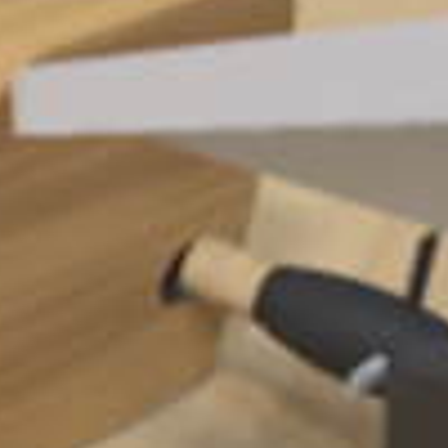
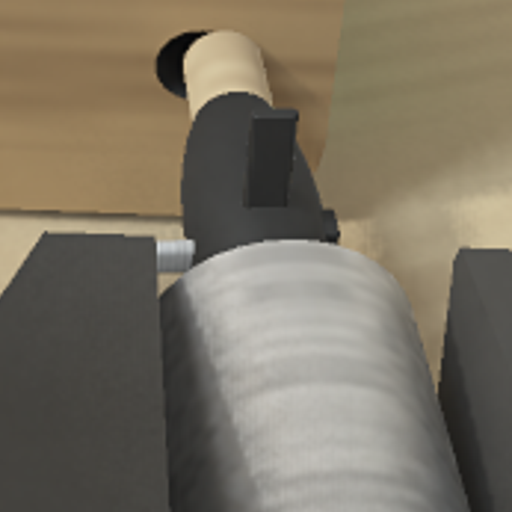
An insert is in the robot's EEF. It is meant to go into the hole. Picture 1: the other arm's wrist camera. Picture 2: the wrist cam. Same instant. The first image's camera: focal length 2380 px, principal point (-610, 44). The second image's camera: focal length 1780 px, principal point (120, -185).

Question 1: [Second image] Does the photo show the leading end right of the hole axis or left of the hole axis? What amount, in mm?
1 mm right

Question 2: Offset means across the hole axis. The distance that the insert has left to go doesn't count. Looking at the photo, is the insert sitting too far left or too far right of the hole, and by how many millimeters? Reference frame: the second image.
Too far right, 1 mm

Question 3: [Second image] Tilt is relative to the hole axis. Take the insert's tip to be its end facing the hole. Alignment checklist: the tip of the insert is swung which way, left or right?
left

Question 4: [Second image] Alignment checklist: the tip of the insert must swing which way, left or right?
right

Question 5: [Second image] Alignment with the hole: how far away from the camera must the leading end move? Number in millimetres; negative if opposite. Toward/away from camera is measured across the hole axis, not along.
1
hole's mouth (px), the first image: (182, 274)
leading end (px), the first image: (197, 263)
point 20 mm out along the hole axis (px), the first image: (401, 384)
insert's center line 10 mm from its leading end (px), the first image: (309, 312)
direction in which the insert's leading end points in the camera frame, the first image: [-0.67, -0.33, 0.66]
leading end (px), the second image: (222, 61)
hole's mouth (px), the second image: (199, 66)
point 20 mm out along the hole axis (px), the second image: (209, 289)
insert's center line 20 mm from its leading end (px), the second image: (265, 283)
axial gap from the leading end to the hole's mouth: 0 mm
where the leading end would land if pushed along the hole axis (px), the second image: (222, 57)
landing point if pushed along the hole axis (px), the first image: (194, 261)
